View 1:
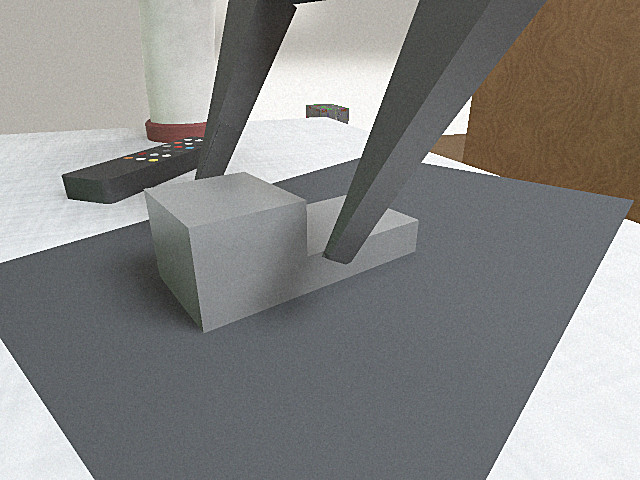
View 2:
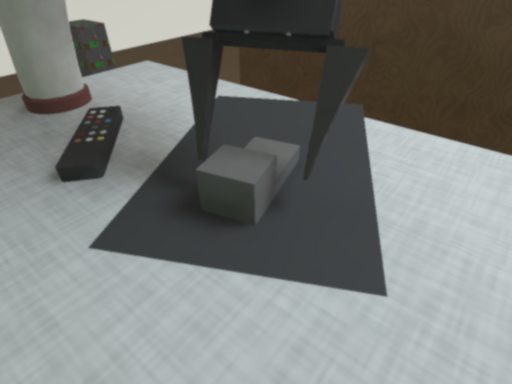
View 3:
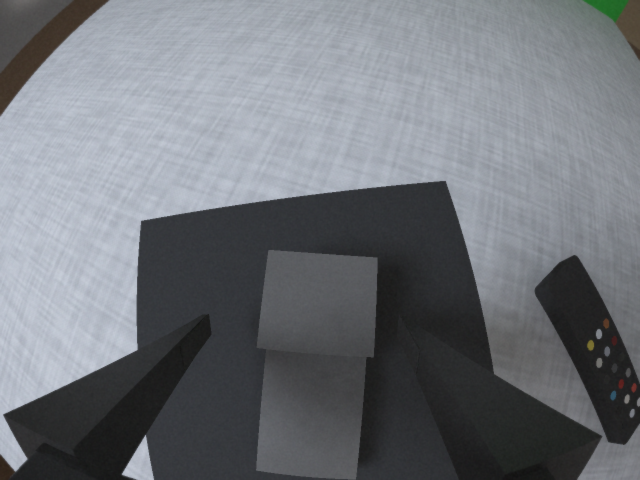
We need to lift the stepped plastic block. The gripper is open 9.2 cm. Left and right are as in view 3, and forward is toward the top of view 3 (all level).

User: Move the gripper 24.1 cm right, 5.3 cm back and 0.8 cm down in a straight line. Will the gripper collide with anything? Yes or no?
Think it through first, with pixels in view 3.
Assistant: Path of the gripper's tip: (302, 327) to (637, 367)
Height above the table: 3.0 cm to 2.1 cm
After 2.8 cm, a finger hits the stepped plastic block at (257, 348).
Answer: Yes
